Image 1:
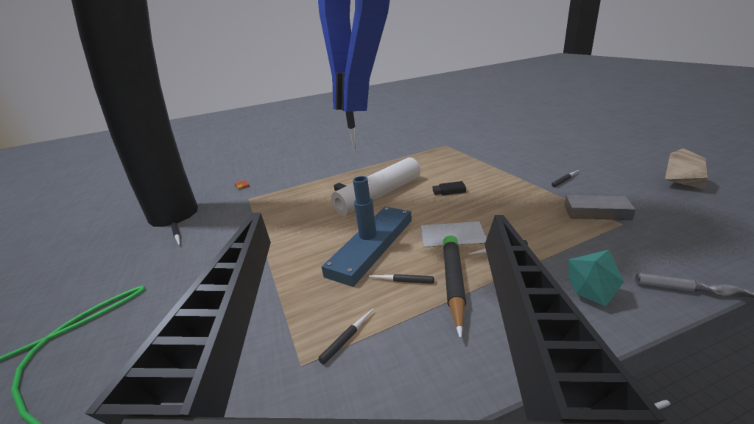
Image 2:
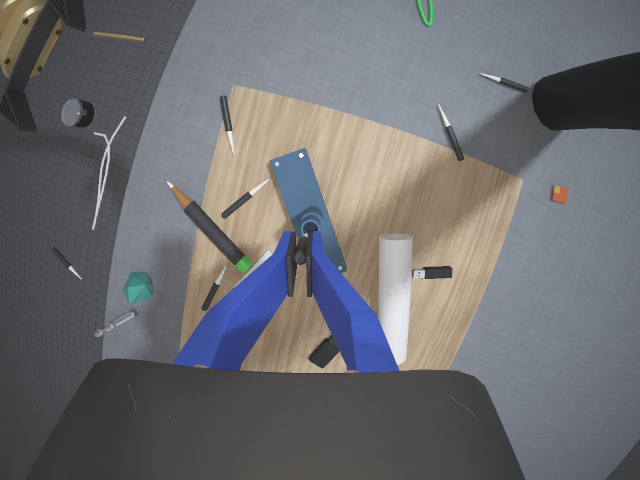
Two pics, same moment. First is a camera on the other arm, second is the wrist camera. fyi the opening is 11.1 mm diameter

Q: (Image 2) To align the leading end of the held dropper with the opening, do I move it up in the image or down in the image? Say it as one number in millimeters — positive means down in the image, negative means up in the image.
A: 3
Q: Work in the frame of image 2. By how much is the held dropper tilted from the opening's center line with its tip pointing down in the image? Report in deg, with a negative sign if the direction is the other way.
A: 0
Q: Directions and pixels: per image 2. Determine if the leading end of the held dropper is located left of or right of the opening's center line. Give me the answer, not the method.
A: Left
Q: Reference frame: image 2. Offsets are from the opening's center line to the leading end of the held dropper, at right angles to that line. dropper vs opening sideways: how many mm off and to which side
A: 2 mm, left
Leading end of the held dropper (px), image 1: (355, 152)
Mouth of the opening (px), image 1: (360, 179)
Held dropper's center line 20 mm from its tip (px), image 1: (352, 131)
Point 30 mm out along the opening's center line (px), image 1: (355, 148)
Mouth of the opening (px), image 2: (310, 229)
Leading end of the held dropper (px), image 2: (306, 233)
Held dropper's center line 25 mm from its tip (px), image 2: (303, 242)
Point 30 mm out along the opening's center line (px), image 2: (308, 238)
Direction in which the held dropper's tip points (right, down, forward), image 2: [0.00, -0.22, 0.97]
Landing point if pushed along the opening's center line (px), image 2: (308, 225)
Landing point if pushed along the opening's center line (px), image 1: (359, 180)
